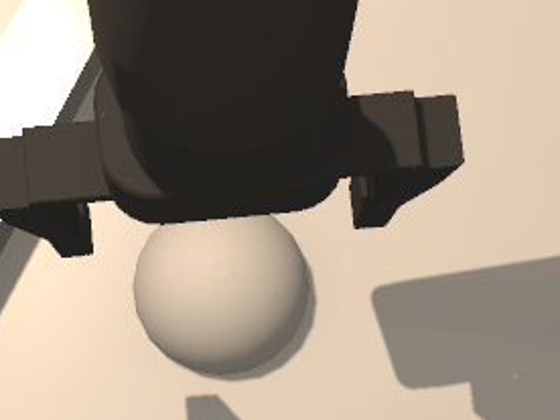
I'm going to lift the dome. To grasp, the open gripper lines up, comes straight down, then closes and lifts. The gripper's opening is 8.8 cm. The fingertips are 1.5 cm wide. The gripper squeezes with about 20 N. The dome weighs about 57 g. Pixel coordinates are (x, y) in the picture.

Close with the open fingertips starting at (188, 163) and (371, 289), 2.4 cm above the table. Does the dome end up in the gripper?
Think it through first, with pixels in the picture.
Way in: clear.
The fingers overlap it by 0.4 cm from their tips.
They only catch its edge, so the first finger pushes it aside.
Answer: No
